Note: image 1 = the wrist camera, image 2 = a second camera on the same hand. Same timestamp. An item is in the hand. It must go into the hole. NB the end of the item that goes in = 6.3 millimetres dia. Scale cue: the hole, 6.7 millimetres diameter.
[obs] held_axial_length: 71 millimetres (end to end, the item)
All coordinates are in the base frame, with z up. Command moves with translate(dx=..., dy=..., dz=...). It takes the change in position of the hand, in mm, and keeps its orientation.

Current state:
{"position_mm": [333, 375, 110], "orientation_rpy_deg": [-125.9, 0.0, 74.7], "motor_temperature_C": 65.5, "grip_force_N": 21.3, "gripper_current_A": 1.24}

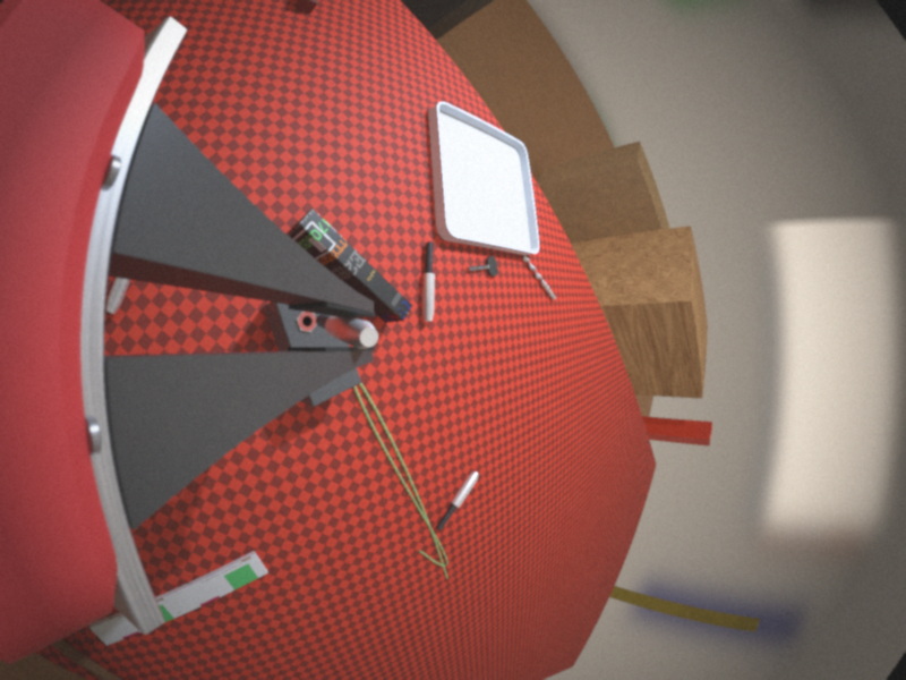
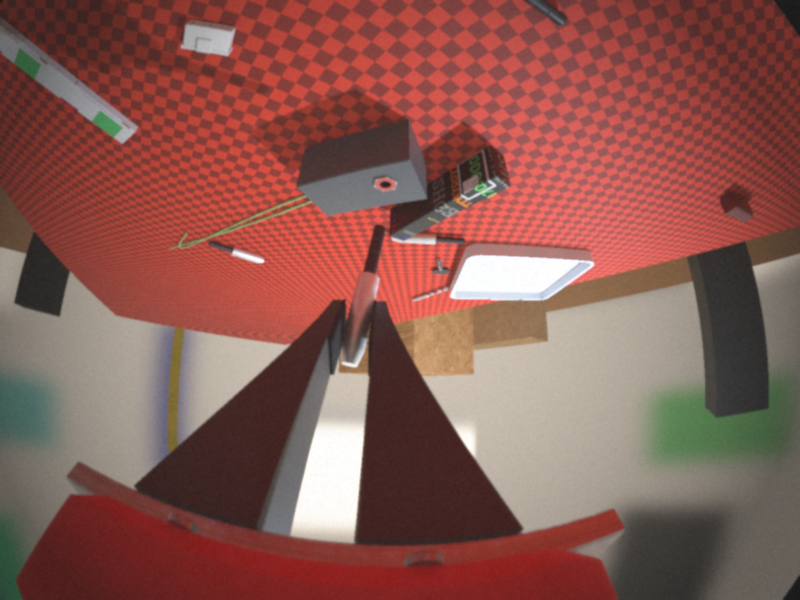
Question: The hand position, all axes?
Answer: [333, 375, 110]
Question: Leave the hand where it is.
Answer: translate(dx=0, dy=0, dz=0)
